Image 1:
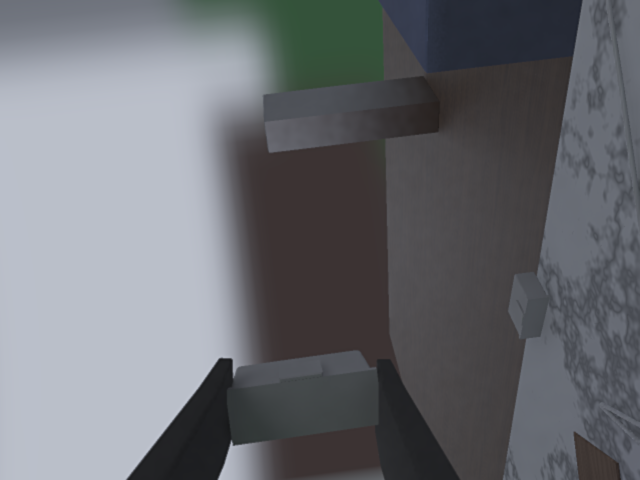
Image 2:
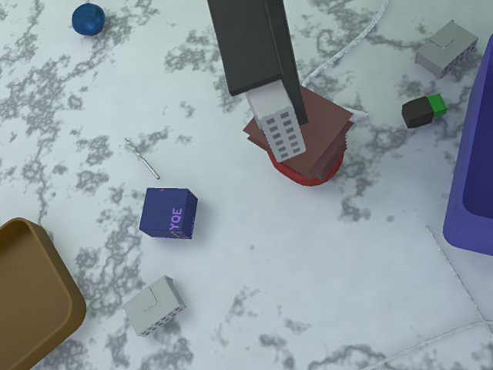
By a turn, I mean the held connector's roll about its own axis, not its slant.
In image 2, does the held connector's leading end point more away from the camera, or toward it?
toward
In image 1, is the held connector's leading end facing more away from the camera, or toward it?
away
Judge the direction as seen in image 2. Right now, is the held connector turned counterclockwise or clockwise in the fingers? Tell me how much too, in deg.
7 degrees clockwise
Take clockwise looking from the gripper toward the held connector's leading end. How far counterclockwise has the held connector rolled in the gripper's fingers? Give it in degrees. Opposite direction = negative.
7
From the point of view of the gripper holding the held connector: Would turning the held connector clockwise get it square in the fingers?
yes
